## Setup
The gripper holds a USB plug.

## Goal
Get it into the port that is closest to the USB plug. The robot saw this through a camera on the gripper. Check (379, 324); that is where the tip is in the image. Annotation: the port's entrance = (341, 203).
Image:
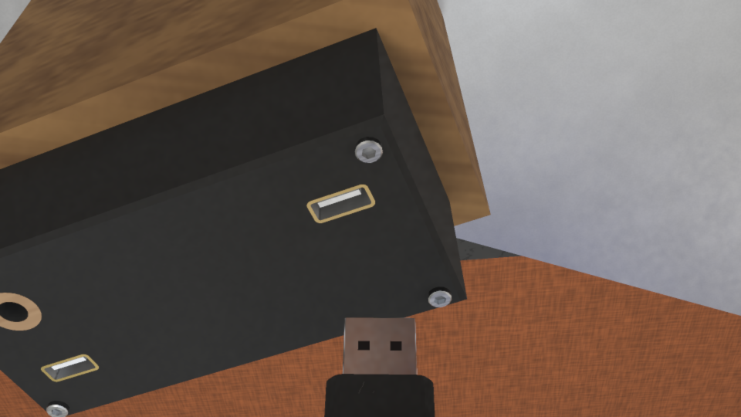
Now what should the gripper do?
Tilt the USB plug's tail end 3 degrees right and 9 degrees towards the camera, pivoting on its tip. Roll it 21 degrees counterclockwise, as seen from its tail end. Shift the USB plug 7 mm left and 5 mm away from the camera. Then push it straight in.
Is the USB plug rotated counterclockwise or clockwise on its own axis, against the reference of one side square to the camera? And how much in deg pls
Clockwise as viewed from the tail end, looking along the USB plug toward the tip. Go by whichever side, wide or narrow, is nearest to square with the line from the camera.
1 degree clockwise
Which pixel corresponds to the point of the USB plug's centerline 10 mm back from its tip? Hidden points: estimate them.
(379, 375)
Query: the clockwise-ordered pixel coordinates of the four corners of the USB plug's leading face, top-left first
(344, 316), (415, 317), (414, 331), (345, 331)
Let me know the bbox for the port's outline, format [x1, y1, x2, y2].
[309, 186, 372, 220]
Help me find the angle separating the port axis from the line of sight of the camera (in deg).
39
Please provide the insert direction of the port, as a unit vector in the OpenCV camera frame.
[-0.03, -0.63, 0.77]
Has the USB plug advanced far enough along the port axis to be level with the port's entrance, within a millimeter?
No
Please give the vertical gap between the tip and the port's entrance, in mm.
39
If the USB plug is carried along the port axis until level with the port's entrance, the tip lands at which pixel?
(371, 184)
